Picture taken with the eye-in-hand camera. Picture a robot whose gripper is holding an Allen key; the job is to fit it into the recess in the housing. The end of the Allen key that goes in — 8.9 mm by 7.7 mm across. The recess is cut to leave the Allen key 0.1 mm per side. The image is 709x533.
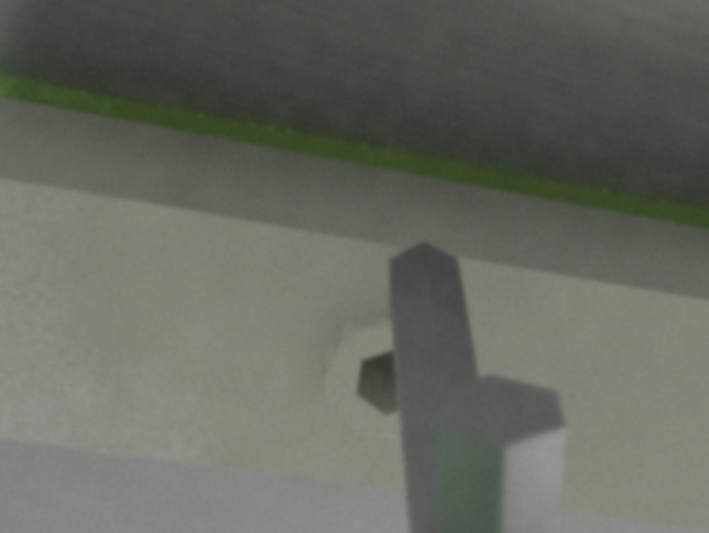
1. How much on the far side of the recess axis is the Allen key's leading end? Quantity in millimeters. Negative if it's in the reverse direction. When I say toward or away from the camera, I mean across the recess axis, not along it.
-14.4
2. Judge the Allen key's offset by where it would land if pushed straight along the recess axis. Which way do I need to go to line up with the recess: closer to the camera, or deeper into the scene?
Deeper into the scene.
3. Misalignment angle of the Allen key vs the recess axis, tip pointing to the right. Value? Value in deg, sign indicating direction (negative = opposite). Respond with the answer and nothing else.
0
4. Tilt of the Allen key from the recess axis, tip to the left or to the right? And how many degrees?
0°
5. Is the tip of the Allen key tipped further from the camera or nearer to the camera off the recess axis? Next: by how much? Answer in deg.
0°
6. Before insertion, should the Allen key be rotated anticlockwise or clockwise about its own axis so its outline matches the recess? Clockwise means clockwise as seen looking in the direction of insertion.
Clockwise
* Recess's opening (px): (392, 382)
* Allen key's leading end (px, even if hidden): (423, 276)
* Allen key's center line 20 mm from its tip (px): (434, 360)
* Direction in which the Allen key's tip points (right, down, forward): [-0.15, -0.57, 0.80]
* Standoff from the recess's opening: 2.5 mm
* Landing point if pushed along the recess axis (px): (422, 266)
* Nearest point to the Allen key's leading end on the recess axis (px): (393, 392)
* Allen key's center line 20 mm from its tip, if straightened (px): (434, 360)
